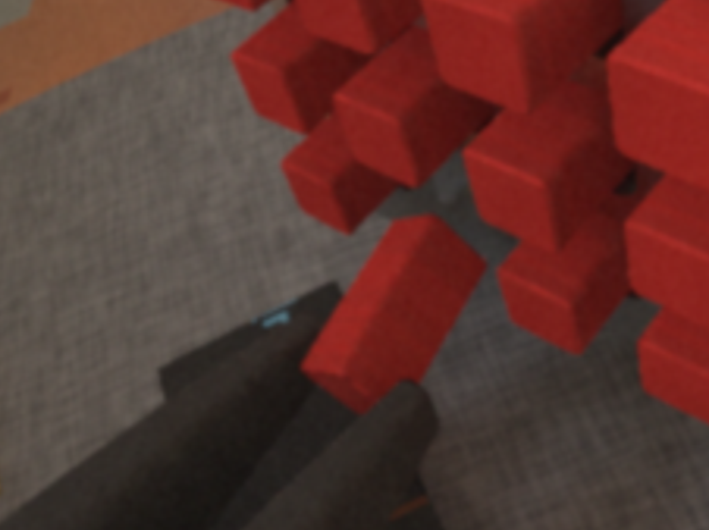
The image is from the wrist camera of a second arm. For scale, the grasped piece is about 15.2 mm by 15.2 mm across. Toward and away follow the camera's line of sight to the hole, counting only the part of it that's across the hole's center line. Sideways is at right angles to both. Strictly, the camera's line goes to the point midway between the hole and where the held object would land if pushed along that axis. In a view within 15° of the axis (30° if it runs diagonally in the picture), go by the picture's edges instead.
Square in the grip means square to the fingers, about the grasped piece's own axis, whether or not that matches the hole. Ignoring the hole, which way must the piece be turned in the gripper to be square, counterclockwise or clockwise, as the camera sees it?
It must be turned clockwise in the gripper.
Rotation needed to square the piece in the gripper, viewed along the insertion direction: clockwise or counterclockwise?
Clockwise
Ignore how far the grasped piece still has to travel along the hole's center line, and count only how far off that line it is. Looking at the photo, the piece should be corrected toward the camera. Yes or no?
Yes
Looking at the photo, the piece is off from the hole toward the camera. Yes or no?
No
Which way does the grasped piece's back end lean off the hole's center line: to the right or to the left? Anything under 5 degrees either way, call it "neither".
Right
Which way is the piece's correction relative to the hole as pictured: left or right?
Left
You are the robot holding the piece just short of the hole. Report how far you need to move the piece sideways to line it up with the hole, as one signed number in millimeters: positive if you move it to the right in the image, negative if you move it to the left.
-2.0 mm
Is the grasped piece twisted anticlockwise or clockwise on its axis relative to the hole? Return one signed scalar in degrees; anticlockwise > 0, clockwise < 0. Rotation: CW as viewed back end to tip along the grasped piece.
31.5
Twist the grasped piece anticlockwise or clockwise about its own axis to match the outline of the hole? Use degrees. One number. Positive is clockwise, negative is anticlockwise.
31.5
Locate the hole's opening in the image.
(472, 191)
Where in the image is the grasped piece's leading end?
(441, 241)
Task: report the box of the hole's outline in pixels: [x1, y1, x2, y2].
[418, 133, 525, 248]
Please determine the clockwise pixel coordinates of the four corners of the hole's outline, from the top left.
(418, 133), (507, 171), (525, 248), (442, 208)
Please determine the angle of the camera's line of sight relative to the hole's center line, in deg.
63.6 degrees
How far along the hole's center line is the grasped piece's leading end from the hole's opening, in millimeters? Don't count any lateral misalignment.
10.2 mm
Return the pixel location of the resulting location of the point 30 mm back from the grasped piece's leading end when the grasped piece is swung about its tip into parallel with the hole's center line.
(332, 365)
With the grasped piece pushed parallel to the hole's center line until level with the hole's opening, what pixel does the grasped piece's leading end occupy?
(476, 203)
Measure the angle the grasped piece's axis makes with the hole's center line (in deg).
9.3 degrees
